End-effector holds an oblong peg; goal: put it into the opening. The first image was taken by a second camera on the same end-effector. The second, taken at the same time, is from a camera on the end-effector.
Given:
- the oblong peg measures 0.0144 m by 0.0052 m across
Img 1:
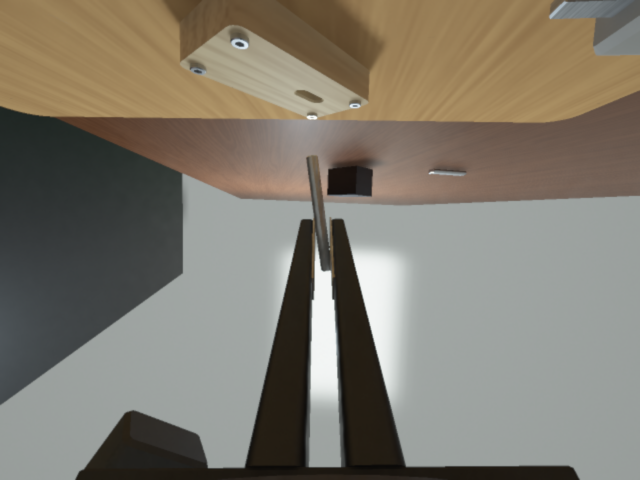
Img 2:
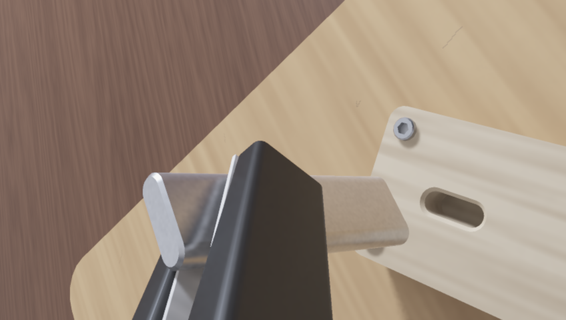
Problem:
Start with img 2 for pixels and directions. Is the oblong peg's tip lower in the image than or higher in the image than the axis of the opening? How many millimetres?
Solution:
Lower, 2.1 mm

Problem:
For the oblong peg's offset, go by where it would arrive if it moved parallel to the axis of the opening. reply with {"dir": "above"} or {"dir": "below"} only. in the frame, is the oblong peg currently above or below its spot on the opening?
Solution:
{"dir": "below"}

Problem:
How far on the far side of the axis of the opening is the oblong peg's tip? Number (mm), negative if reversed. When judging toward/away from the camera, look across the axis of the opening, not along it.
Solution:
1.2

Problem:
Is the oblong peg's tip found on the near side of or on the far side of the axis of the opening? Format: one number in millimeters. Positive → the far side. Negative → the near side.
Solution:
1.2

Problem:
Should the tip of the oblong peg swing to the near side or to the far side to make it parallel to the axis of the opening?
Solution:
Far side

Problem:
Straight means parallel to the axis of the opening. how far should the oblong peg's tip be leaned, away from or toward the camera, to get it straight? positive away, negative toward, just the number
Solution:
+7°

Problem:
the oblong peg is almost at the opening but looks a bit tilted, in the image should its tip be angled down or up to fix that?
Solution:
its tip should be angled down.

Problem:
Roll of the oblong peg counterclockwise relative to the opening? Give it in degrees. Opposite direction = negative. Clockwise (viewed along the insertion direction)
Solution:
-41
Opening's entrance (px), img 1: (309, 96)
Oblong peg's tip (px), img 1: (312, 158)
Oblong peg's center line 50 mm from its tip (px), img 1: (326, 265)
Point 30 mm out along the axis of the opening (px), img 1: (307, 164)
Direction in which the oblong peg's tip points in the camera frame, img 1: [-0.13, -0.99, -0.08]
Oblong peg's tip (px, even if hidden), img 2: (388, 210)
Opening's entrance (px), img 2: (451, 208)
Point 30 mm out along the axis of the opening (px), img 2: (388, 199)
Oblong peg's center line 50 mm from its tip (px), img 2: (168, 220)
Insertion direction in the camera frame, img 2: [0.62, 0.12, 0.78]
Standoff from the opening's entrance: 27.2 mm
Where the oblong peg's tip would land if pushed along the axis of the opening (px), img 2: (446, 217)
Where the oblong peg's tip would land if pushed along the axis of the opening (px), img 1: (314, 96)

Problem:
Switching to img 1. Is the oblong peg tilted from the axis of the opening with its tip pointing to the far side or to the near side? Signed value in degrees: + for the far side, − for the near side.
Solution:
1

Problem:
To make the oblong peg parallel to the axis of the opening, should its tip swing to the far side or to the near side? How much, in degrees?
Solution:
Near side, 1 degree
